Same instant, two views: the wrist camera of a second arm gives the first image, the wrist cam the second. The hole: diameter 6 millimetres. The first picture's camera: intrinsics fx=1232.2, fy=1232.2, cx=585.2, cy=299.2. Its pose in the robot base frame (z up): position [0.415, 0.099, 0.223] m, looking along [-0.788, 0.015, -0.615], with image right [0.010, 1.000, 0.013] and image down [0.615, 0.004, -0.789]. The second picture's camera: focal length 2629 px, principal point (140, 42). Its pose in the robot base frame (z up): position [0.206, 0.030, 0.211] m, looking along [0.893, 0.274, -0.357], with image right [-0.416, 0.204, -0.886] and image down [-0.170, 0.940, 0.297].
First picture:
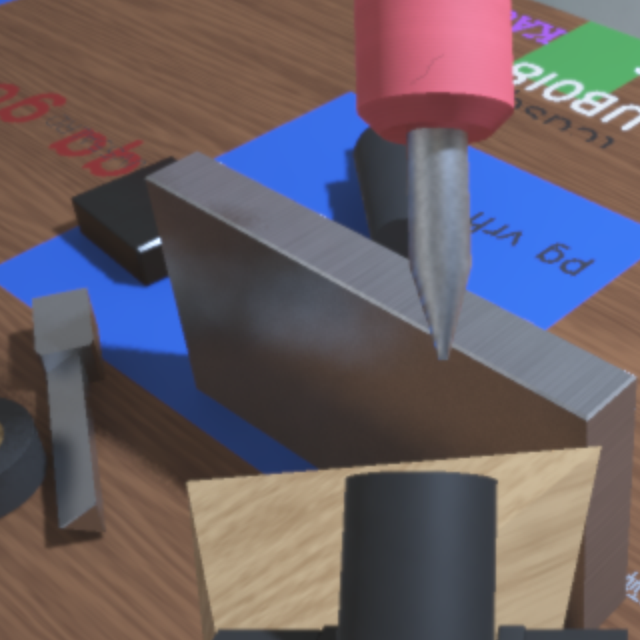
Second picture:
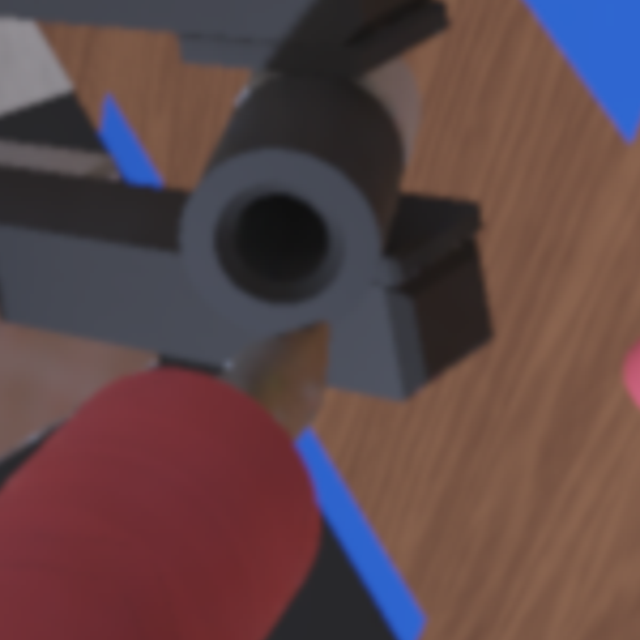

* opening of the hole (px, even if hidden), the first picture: (422, 480)
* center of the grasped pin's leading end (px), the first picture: (443, 359)
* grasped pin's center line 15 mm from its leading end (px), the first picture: (438, 190)
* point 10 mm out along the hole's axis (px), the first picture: (426, 360)
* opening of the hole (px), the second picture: (279, 244)
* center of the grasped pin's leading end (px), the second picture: (323, 326)
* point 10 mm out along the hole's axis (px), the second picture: (253, 310)
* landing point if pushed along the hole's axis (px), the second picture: (347, 252)
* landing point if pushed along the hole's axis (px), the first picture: (439, 486)

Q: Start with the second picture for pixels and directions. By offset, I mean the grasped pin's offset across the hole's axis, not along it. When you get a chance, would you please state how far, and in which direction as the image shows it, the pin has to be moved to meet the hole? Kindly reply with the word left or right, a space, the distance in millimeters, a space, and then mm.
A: left 4.1 mm

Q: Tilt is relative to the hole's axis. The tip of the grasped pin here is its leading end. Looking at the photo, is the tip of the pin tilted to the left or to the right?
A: To the right.

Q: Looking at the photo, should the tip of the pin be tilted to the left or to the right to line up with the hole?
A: To the left.

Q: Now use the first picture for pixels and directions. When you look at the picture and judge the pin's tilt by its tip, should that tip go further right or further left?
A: The tip should go further left.

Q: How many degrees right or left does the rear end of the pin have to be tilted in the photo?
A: 4° right.
